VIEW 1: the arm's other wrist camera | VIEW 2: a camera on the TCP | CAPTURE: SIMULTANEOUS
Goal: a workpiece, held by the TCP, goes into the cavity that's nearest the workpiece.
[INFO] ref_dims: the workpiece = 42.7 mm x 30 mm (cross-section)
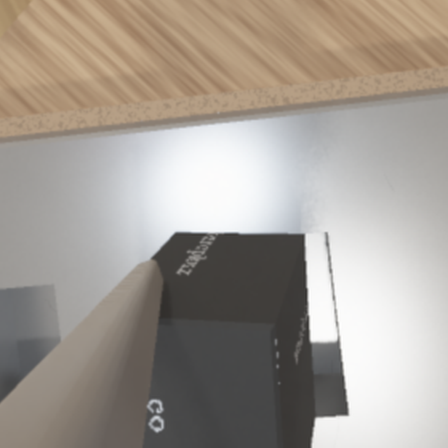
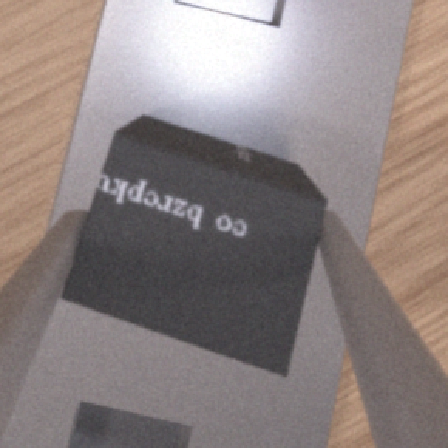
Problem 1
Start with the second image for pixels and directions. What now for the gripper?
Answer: Tilt the workpiece's back end 9° away from the camera, pivoting on its leading end. Roll it 4° counterclockwise, as seen from its back end. Move the workpiece 5 mm left and 5 mm away from the camera. Then slide it straight in.
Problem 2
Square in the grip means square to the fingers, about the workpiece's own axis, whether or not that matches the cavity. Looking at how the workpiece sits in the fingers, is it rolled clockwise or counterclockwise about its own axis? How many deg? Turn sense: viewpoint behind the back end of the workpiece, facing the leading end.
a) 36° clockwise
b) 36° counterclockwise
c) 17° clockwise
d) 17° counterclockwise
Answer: c
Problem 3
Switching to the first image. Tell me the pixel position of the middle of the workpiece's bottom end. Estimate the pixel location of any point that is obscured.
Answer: (245, 322)
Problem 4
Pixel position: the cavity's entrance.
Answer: (273, 329)
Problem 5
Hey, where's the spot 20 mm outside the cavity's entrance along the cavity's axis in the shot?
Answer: (272, 369)
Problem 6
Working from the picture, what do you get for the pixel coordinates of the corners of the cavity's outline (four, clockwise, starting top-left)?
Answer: (198, 243), (327, 231), (350, 416), (220, 424)
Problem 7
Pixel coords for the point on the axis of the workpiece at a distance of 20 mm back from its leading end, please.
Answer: (224, 369)
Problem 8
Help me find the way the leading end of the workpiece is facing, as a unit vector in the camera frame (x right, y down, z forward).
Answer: [0.24, -0.09, 0.97]
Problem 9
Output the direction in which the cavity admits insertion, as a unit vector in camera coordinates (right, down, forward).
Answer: [0.10, -0.01, 1.00]
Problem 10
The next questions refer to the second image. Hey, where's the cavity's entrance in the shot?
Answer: (182, 207)
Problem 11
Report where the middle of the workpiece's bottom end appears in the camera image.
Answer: (203, 197)
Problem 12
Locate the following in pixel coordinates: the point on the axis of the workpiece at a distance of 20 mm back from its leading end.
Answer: (200, 217)
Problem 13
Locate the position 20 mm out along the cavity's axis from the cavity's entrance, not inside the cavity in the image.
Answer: (178, 243)
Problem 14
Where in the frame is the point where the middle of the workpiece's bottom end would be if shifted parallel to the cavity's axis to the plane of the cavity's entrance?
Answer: (203, 189)
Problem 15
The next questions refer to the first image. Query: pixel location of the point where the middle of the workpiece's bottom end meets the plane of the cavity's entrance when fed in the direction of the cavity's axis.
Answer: (246, 312)
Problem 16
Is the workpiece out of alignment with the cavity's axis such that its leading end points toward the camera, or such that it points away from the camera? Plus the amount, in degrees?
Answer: toward, 5°
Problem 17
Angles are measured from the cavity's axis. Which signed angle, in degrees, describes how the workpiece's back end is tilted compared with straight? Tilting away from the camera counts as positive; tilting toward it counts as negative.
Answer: +5°
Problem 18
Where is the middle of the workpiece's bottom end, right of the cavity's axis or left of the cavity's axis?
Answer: left
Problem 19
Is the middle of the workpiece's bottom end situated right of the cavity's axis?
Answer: no
